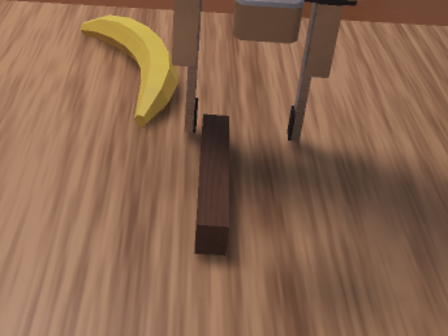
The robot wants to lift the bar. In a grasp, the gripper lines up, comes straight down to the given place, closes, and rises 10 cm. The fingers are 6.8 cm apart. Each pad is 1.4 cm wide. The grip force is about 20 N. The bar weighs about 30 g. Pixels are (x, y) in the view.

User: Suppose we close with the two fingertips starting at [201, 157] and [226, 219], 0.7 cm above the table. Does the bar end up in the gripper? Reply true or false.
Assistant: false
